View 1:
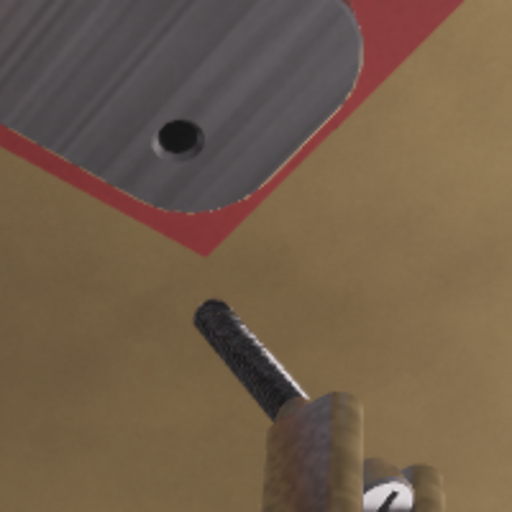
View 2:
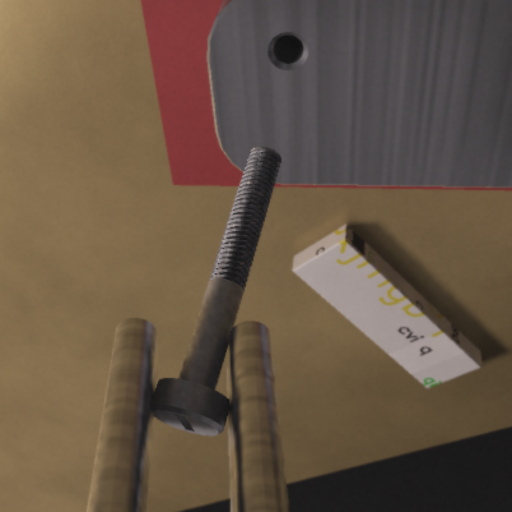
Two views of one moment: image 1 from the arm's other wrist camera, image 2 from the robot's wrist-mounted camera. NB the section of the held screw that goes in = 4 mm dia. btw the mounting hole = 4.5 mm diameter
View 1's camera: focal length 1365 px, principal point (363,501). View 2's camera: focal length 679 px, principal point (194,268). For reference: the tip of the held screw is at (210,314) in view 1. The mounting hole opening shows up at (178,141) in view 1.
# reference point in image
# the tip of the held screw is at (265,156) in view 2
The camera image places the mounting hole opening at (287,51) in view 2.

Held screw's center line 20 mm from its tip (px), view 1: (306,429)
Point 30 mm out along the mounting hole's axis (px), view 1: (214,332)
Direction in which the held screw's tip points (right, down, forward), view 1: [-0.51, -0.61, 0.61]
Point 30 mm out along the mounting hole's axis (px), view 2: (262,168)
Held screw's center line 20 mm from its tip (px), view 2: (220,307)
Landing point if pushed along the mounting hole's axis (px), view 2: (288,51)
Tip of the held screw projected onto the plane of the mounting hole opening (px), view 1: (178,140)
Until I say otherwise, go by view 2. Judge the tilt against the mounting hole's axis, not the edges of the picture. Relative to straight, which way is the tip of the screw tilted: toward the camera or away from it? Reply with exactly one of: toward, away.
toward
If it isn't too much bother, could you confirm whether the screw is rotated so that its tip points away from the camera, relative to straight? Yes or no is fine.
No
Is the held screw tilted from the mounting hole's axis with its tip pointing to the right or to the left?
Right
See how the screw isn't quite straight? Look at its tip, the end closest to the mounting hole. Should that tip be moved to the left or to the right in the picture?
Left
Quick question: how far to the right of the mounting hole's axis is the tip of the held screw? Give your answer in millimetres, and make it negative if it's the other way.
0
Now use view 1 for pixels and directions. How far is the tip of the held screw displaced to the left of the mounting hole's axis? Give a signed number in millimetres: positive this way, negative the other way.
0
